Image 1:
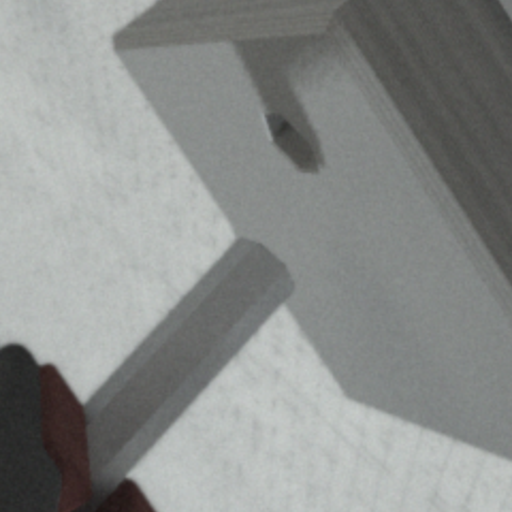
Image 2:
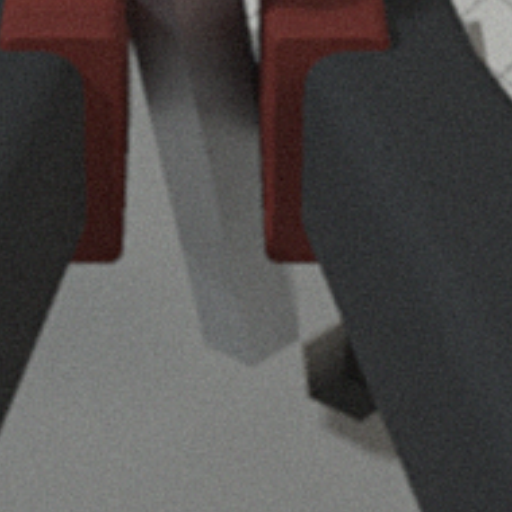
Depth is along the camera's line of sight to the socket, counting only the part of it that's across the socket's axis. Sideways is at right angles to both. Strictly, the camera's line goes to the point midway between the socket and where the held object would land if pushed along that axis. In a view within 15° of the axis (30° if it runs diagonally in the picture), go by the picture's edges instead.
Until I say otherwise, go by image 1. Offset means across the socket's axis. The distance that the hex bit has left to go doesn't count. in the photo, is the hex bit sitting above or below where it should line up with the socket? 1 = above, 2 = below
2
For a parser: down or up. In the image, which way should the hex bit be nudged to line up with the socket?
up
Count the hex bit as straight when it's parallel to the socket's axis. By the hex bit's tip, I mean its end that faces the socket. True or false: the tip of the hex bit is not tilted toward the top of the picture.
False
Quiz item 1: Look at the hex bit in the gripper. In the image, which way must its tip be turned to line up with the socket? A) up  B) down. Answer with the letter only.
B
